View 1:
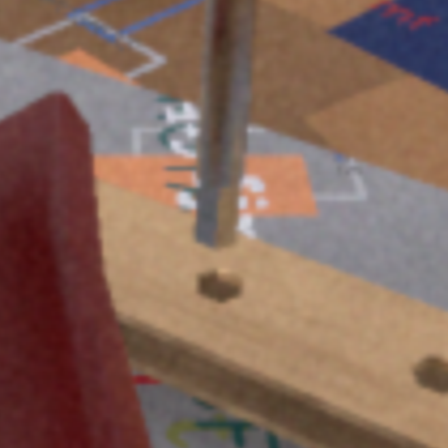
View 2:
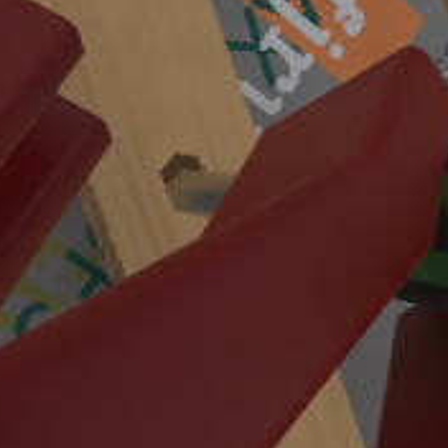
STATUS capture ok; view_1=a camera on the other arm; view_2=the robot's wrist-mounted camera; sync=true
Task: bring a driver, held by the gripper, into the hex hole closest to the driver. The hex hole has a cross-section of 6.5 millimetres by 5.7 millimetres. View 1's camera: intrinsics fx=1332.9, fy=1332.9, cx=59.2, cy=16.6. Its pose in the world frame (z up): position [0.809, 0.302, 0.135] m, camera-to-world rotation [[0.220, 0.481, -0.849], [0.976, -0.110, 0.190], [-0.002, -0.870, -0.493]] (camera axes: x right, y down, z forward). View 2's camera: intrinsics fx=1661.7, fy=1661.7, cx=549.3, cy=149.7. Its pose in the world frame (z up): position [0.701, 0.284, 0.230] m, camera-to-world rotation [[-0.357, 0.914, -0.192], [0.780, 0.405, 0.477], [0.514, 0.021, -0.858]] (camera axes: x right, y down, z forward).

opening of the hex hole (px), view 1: [219, 285]
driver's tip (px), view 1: [215, 237]
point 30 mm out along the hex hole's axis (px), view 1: [233, 96]
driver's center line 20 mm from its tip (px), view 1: [224, 106]
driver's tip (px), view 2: [188, 192]
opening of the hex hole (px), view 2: [184, 176]
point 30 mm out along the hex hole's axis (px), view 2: [267, 185]
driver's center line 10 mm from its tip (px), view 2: [215, 195]
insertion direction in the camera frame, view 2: [-0.51, -0.02, 0.86]
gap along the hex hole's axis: 11 mm
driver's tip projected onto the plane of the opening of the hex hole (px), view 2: [161, 188]
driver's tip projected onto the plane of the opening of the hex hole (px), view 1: [210, 301]
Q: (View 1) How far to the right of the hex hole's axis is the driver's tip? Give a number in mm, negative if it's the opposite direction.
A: -1
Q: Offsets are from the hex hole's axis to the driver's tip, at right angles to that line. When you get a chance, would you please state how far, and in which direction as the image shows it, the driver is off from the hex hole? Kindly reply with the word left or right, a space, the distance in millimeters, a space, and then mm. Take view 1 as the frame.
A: left 1 mm
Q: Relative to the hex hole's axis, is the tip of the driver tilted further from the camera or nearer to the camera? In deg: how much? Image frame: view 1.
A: 0°
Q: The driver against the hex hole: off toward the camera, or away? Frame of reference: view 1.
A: toward the camera
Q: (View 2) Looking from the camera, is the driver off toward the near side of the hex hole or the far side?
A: Near side
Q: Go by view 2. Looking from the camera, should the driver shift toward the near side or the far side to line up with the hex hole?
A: Far side
